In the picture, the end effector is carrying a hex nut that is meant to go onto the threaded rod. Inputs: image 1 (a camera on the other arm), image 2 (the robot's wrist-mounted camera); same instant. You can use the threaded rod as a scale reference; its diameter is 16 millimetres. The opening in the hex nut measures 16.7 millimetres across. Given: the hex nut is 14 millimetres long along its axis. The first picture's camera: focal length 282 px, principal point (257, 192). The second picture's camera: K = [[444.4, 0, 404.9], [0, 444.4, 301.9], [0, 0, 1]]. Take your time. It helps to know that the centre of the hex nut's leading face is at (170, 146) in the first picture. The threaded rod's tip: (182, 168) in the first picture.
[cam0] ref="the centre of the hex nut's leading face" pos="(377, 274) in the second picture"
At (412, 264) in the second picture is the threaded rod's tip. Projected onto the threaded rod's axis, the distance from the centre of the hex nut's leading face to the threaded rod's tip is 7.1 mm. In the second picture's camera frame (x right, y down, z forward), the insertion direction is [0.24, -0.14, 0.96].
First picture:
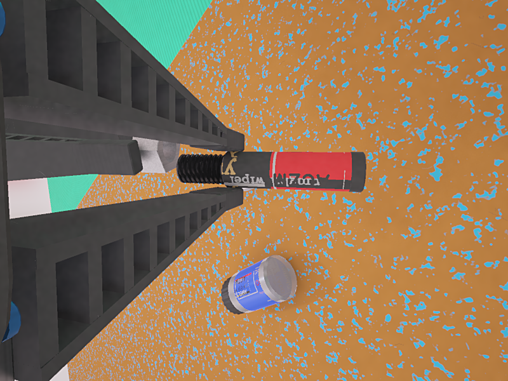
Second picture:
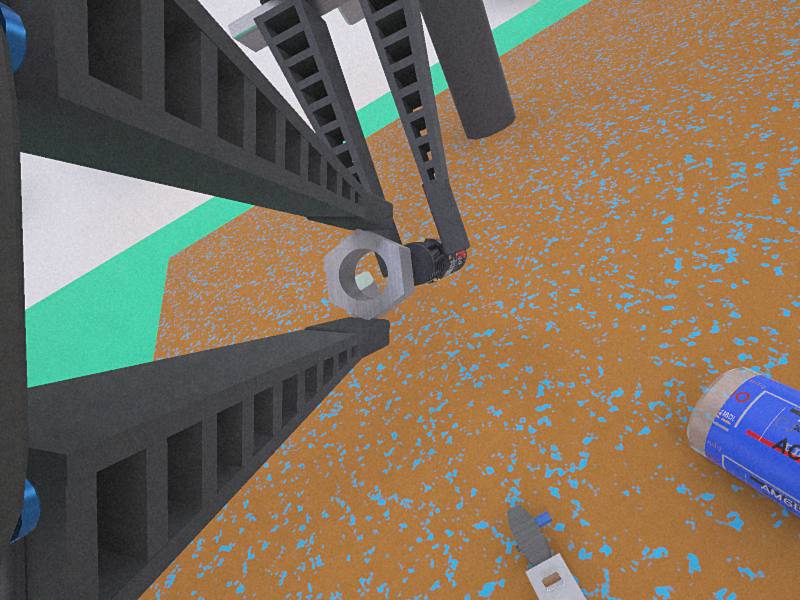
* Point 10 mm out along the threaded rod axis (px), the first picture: (165, 168)
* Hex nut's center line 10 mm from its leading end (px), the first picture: (152, 146)
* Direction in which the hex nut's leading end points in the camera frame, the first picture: [0.99, 0.03, -0.13]
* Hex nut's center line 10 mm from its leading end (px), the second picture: (367, 274)
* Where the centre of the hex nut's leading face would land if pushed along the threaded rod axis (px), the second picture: (383, 273)
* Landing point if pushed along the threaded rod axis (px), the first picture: (182, 146)
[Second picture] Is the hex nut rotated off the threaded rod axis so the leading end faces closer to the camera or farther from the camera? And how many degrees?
1° closer
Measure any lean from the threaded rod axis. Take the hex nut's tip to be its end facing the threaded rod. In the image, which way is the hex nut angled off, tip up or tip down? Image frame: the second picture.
Tip down
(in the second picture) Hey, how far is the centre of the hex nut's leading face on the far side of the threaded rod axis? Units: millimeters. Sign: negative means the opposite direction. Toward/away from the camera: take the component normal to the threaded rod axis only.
11.5
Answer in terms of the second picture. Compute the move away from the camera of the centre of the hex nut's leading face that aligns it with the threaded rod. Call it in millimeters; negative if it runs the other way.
-11.5
